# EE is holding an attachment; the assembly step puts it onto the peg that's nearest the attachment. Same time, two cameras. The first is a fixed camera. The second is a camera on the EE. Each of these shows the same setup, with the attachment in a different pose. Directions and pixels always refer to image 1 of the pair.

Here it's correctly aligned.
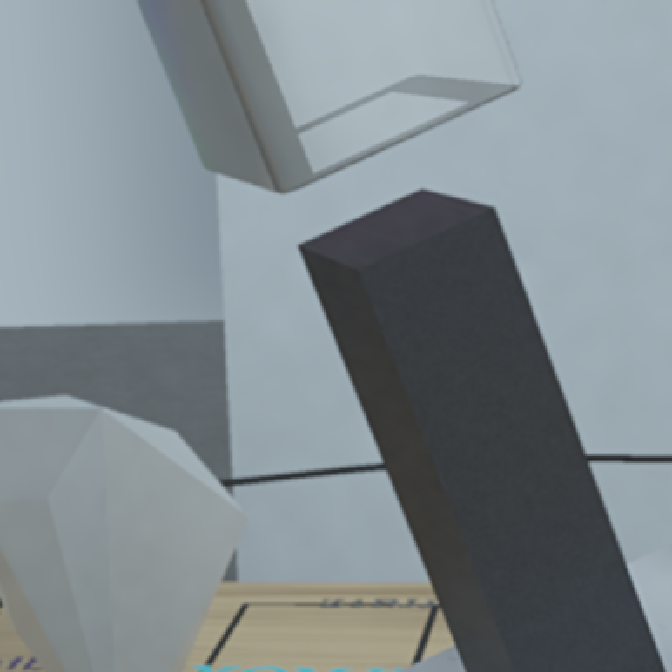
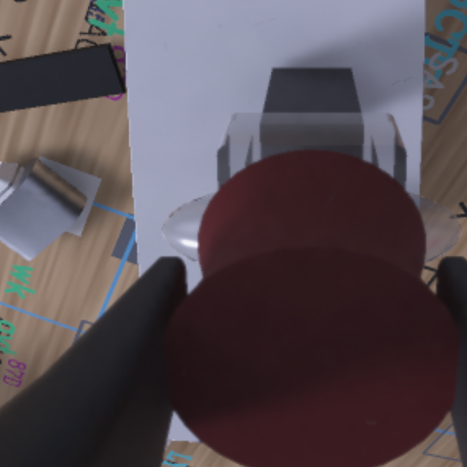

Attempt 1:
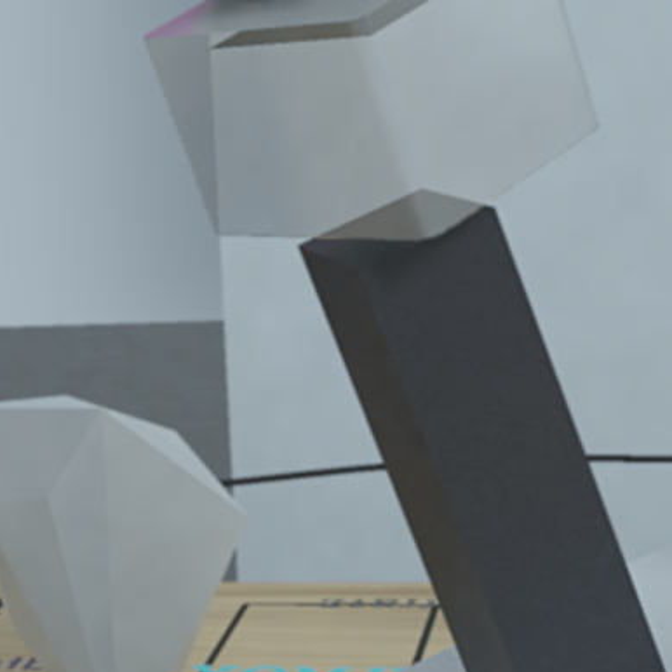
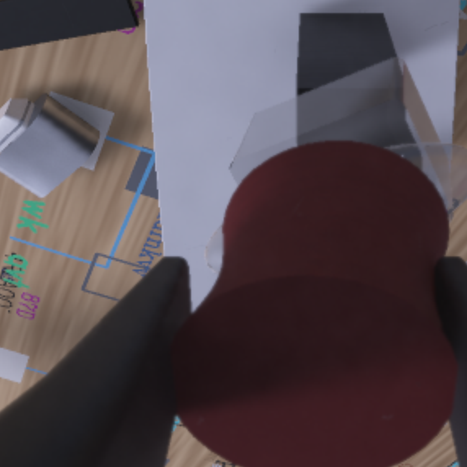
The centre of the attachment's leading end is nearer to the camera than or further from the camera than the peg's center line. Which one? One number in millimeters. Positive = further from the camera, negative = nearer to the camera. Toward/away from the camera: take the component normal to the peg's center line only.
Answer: 0.3

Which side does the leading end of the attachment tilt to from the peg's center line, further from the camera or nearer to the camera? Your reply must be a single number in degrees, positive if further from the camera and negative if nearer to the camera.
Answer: 6

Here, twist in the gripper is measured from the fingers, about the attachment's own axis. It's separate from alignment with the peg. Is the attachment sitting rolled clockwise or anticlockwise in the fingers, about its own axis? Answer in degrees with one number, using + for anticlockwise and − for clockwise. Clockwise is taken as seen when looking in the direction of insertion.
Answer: 25
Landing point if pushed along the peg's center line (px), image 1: [414, 217]
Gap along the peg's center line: 3.5 mm
